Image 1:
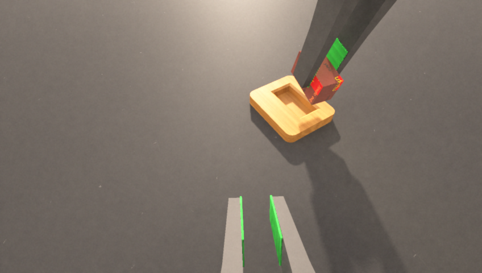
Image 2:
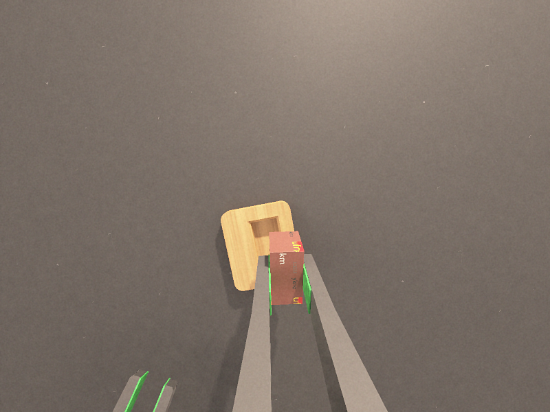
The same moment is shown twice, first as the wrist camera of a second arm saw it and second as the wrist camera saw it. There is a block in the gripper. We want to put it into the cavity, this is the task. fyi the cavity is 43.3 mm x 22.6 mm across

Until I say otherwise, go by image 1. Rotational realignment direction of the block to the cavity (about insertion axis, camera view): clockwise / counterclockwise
counterclockwise
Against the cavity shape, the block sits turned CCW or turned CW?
CW
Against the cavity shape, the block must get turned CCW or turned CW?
CCW
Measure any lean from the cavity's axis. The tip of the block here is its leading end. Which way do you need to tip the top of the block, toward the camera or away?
away
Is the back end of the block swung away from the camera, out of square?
No
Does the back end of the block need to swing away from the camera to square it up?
Yes
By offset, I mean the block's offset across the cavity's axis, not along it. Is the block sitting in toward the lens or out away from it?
out
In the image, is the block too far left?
No
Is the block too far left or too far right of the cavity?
right
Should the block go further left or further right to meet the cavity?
left
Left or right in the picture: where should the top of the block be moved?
Left
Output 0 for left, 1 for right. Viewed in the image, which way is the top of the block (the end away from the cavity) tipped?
1
